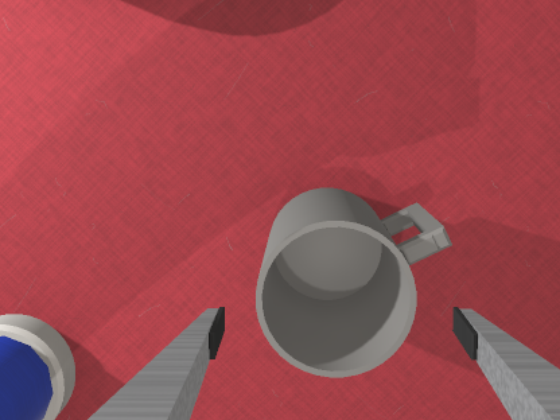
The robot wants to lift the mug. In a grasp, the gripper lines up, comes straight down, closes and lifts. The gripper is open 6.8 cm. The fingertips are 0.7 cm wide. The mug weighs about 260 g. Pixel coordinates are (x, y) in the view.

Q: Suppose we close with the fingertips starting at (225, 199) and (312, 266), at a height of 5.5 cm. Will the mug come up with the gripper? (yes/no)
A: yes
